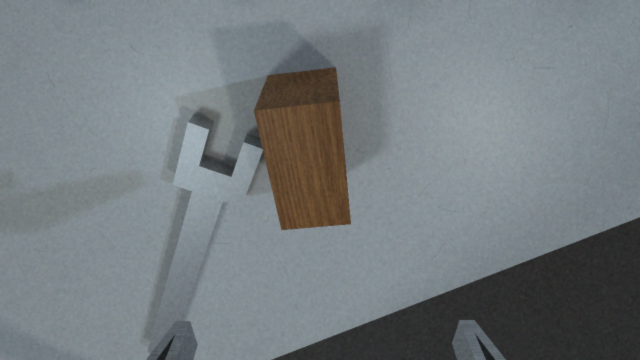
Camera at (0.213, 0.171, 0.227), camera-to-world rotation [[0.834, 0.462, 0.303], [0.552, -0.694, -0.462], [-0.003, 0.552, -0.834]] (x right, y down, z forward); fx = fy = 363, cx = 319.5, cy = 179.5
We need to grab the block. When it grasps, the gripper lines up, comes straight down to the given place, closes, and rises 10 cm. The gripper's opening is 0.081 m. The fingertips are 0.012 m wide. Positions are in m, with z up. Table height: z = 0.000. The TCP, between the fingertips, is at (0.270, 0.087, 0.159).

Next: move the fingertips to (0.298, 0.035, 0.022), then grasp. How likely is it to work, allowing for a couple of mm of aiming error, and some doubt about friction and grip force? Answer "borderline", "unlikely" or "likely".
unlikely
